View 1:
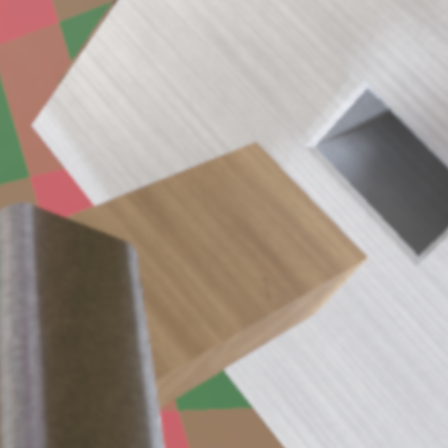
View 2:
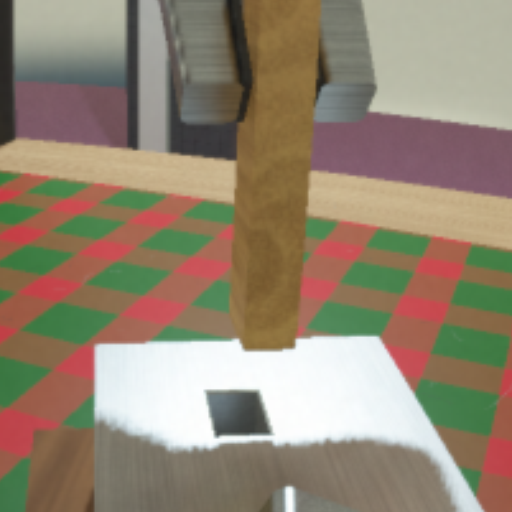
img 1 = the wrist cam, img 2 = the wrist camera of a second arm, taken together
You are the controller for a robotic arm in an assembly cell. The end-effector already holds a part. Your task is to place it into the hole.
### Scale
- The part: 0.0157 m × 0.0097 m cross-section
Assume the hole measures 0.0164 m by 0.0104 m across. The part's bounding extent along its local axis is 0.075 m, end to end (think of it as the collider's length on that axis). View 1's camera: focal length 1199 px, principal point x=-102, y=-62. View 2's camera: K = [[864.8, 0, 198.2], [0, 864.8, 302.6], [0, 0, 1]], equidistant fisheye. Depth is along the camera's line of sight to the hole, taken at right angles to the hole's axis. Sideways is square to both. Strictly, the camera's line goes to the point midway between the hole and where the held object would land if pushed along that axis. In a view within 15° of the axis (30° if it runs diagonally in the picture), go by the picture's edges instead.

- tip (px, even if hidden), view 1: x=288, y=225
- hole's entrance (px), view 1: x=389, y=172
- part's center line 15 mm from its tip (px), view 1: x=206, y=266
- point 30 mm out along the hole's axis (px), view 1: x=239, y=237
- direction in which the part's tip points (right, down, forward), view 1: [0.75, -0.11, 0.66]
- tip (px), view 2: x=260, y=334
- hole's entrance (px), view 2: x=237, y=411
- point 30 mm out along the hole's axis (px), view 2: x=244, y=269
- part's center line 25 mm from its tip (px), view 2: x=269, y=205
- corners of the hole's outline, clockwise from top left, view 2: x=207, y=391, x=257, y=389, x=271, y=433, x=216, y=435
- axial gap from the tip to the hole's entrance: 17.1 mm
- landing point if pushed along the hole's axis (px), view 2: x=256, y=411
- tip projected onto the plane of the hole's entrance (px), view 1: x=368, y=190
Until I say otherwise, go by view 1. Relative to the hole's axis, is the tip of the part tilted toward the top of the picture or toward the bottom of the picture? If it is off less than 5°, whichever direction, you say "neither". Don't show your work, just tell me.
neither
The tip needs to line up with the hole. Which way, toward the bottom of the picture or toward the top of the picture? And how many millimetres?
0.8 mm up
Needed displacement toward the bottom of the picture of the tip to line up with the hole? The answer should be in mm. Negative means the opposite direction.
-0.8
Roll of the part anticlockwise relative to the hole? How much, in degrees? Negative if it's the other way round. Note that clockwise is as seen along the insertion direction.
1
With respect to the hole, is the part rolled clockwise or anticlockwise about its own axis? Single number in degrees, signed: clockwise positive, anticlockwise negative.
-1
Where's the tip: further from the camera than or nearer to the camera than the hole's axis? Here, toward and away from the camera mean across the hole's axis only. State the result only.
further
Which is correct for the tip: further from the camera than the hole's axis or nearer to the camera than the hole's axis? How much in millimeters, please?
3.5 mm further
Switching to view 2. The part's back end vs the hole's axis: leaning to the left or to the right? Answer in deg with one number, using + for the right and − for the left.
1
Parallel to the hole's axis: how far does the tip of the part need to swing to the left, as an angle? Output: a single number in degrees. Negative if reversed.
-1
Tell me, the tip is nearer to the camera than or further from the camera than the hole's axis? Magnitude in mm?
0.3 mm further
